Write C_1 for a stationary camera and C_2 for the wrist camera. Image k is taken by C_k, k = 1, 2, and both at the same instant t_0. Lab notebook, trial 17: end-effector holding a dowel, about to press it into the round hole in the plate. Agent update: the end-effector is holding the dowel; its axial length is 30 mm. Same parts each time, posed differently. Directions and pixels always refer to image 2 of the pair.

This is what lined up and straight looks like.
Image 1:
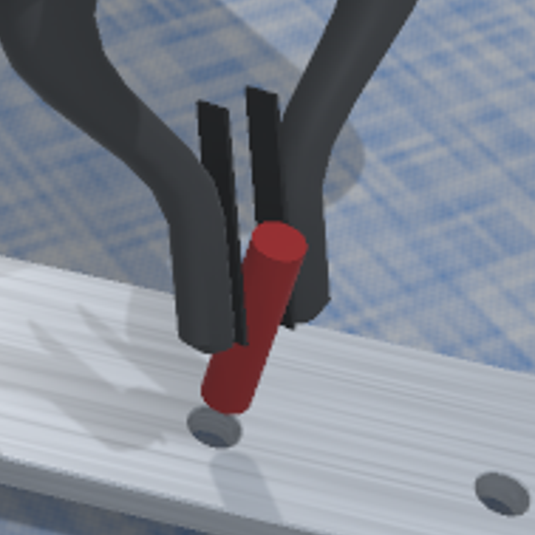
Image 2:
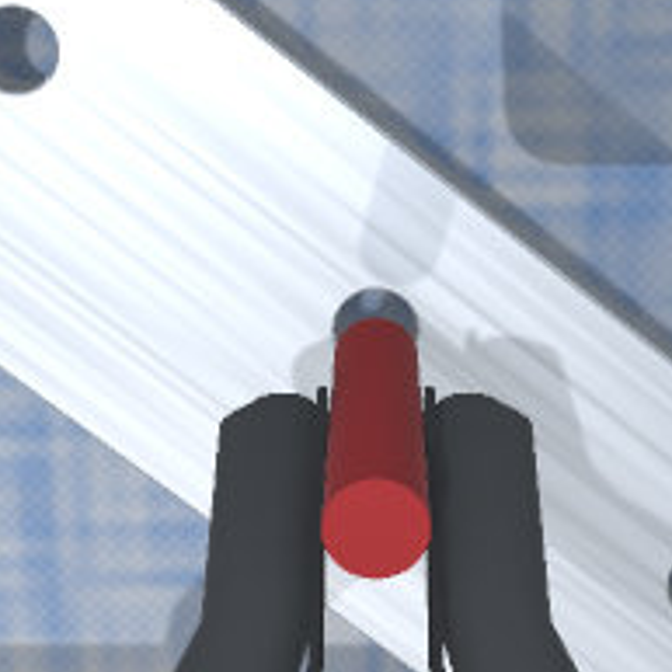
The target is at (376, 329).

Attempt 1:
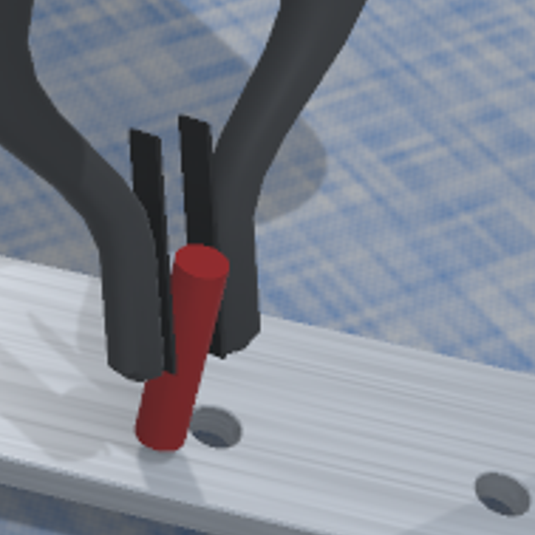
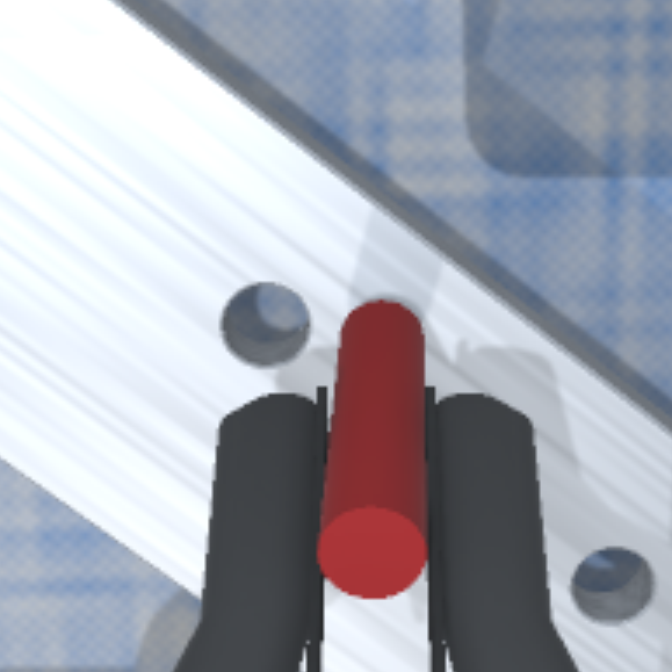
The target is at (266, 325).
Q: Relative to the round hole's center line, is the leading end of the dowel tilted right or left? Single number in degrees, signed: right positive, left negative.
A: +3
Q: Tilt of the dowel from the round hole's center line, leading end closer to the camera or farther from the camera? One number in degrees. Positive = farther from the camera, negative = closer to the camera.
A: -7
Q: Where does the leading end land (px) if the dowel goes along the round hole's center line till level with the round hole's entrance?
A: (381, 327)
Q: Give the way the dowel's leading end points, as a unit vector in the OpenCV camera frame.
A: [0.03, -0.34, 0.94]
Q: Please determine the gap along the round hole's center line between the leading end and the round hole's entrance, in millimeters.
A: 3 mm

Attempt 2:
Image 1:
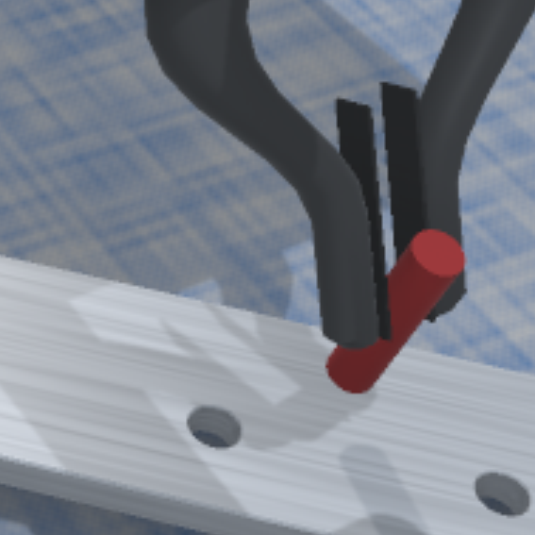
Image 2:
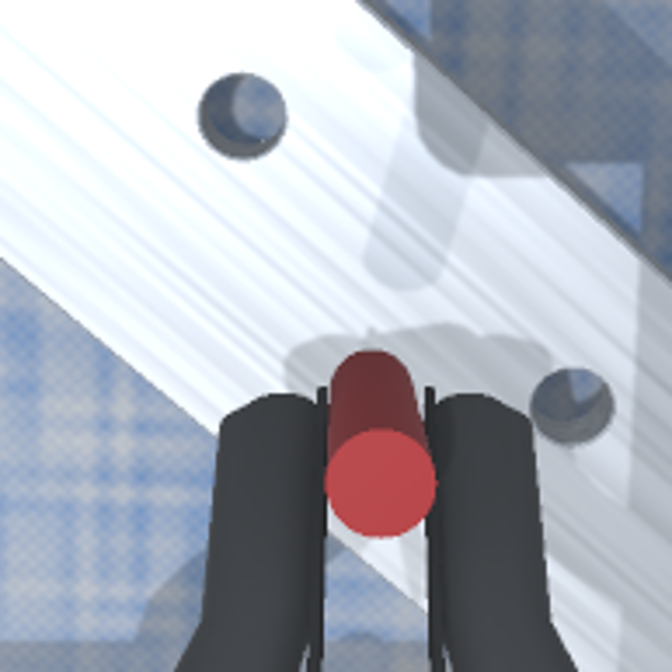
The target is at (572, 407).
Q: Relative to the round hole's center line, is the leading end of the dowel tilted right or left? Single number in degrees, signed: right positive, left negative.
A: -3
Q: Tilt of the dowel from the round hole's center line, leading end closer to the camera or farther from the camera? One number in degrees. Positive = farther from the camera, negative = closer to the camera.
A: +11
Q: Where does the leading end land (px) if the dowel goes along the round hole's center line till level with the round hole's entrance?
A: (371, 356)
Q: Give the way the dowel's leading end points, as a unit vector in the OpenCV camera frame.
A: [-0.02, -0.03, 1.00]
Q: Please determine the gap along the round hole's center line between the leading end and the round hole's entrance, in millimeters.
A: 8 mm

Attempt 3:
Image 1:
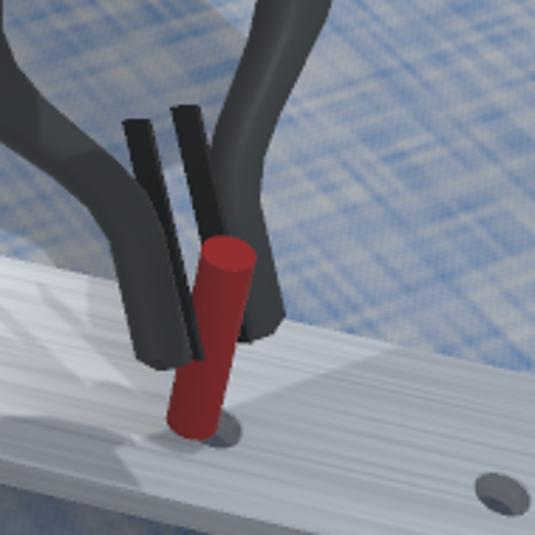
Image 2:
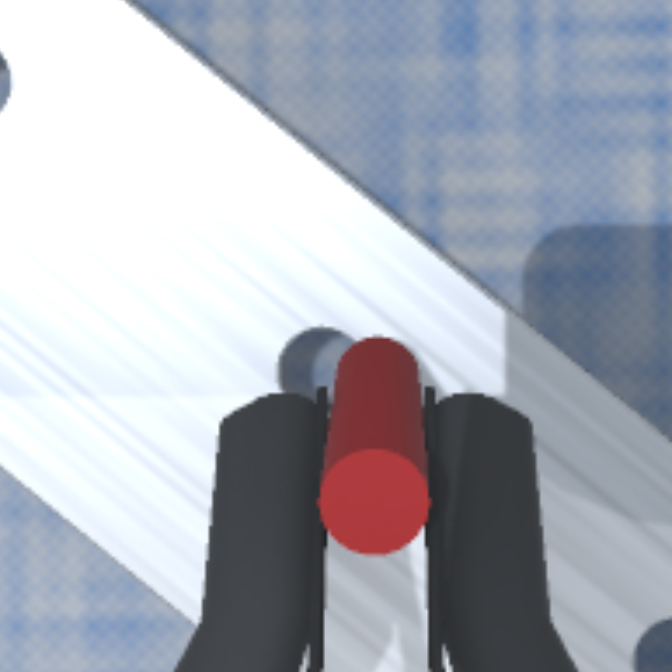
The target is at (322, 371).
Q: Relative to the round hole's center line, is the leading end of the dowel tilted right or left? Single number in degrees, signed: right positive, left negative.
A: 0
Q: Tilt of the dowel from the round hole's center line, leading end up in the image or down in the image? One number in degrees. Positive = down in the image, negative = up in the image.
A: -6
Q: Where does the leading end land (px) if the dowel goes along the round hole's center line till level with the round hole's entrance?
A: (377, 372)
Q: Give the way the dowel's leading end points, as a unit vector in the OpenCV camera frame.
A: [0.01, -0.11, 0.99]
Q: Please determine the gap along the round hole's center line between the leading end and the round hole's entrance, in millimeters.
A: 3 mm
